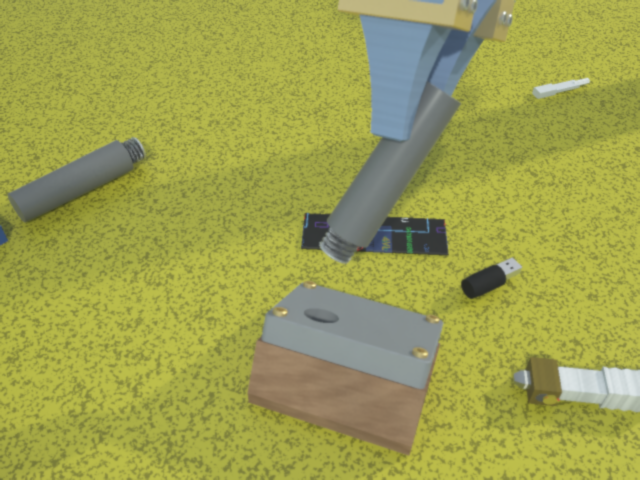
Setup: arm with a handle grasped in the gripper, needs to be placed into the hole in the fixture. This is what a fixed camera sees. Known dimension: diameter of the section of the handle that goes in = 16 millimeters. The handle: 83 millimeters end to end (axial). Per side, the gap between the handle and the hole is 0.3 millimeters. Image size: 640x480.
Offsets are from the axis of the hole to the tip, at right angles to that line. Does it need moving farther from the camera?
Yes.
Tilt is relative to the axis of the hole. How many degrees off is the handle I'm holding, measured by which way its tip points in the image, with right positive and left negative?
-21°
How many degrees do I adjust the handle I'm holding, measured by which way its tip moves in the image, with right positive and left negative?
21°
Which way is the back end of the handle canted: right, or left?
It's canted right.
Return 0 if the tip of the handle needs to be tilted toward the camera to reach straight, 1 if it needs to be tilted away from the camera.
0
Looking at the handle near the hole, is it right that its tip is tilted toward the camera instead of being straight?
No
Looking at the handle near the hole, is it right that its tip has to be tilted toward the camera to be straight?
Yes
